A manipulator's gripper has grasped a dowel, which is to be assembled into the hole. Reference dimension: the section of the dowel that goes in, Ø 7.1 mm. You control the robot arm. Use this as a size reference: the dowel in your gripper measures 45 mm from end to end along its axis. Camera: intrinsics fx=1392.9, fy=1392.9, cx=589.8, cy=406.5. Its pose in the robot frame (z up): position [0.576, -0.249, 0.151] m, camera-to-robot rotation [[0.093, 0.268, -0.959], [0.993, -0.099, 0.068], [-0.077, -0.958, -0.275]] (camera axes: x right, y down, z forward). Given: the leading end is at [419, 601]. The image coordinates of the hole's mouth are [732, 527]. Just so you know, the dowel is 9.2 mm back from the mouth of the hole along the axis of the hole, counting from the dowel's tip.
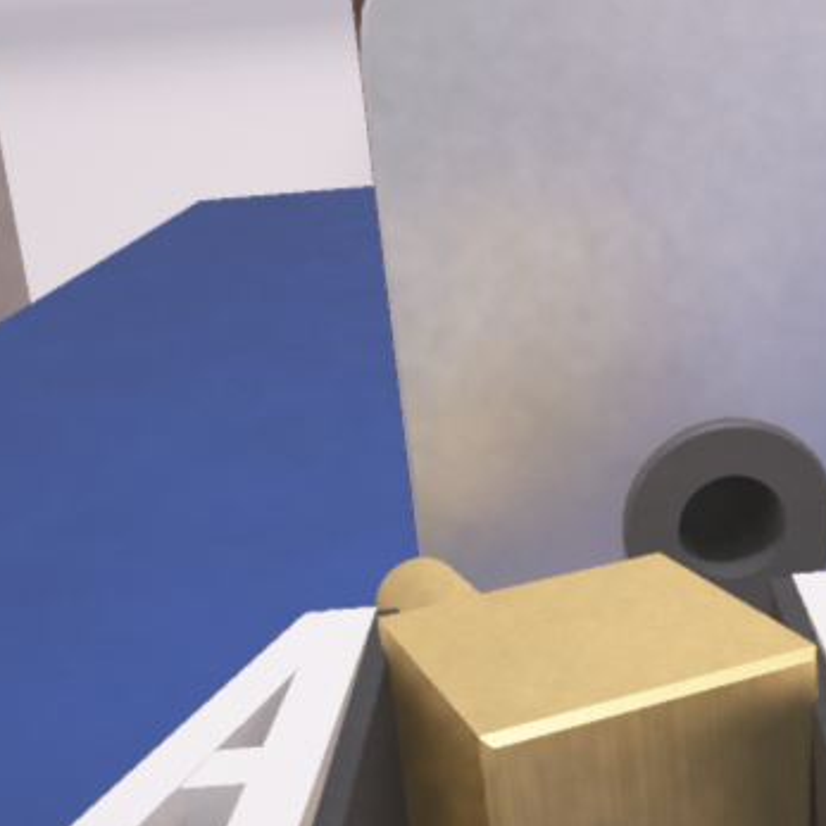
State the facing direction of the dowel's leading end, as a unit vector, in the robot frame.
[-0.95, -0.31, -0.06]
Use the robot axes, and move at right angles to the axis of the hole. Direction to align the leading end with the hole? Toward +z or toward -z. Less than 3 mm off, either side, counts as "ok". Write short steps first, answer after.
Move to the right ≈ 26.6 mm, along [0.00, 0.99, 0.14]
Move further from the camera ≈ 3.9 mm, along [0.00, 0.14, -0.99]
z: 26.6 × 0.14 + 3.9 × -0.99 = -0.1 mm
Final answer: ok
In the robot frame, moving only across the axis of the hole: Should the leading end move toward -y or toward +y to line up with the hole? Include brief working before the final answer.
Move to the right ≈ 26.6 mm, along [0.00, 0.99, 0.14]
Move further from the camera ≈ 3.9 mm, along [0.00, 0.14, -0.99]
y: 26.6 × 0.99 + 3.9 × 0.14 = 26.9 mm
Final answer: +y
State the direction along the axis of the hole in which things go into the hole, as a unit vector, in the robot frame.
[-1.00, 0.00, 0.00]
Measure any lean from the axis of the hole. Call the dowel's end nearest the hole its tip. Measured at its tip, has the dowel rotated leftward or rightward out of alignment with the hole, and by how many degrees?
Leftward, 19°
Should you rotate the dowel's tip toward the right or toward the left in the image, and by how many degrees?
Toward the right, 19°
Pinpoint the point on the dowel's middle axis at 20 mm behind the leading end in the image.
[505, 689]
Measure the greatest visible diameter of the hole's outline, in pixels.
109
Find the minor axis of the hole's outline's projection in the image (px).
101
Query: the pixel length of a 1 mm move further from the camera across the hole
10.7
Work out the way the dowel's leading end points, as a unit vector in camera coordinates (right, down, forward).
[-0.40, -0.17, 0.90]
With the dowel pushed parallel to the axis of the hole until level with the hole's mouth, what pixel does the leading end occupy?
[422, 557]
